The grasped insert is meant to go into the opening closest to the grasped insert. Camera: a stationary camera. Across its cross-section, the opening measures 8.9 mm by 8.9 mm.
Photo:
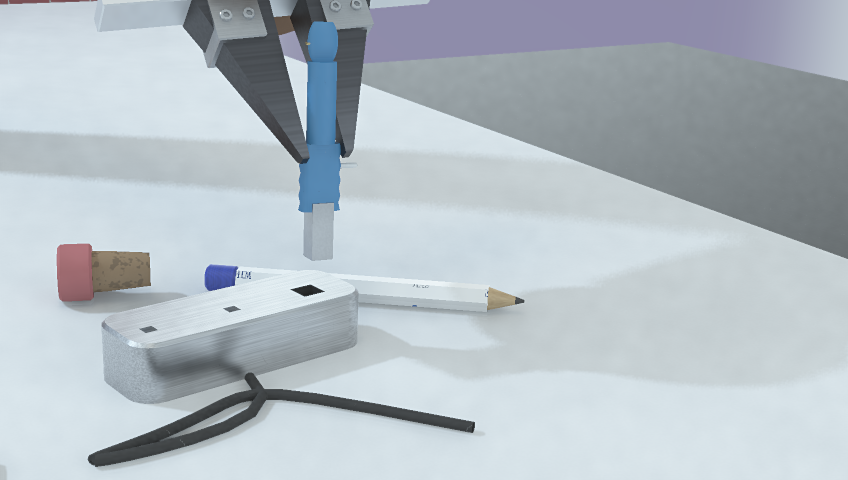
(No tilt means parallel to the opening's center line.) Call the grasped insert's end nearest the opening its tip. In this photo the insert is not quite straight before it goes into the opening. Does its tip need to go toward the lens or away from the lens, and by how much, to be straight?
Away from the lens, 5.0°

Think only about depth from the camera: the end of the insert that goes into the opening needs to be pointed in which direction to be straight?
Away from the camera

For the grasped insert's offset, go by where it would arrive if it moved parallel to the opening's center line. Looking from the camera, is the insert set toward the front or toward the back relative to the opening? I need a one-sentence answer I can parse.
It is set toward the back.

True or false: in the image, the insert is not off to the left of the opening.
True
